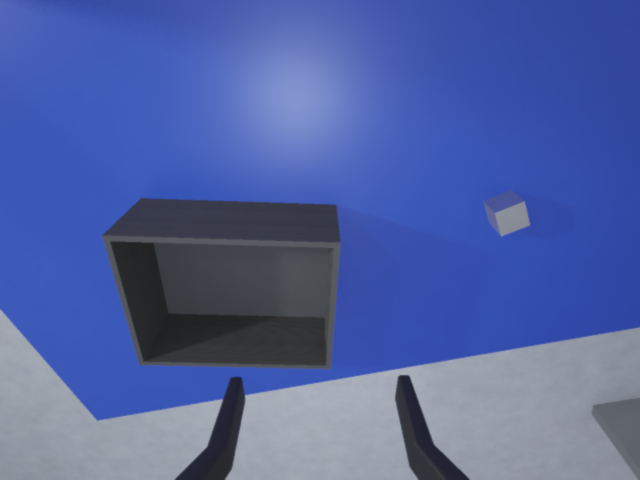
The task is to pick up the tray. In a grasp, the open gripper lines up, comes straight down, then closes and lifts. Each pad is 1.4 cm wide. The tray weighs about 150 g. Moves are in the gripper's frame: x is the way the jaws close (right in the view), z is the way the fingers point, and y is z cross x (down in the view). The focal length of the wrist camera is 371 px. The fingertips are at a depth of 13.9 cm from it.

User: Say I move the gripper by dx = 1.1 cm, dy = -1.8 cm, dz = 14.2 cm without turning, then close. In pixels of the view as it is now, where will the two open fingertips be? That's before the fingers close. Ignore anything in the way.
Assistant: (292, 195) and (375, 194)

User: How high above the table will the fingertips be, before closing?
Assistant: 2.3 cm

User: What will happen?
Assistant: The fingers miss it, and close on air.

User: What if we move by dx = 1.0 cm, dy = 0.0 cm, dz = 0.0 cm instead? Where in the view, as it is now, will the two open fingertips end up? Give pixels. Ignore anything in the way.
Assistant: (269, 389) and (421, 387)

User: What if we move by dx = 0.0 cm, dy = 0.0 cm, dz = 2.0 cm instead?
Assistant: (252, 348) and (387, 347)

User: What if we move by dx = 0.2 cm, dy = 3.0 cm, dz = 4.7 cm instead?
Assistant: (270, 352) and (378, 351)
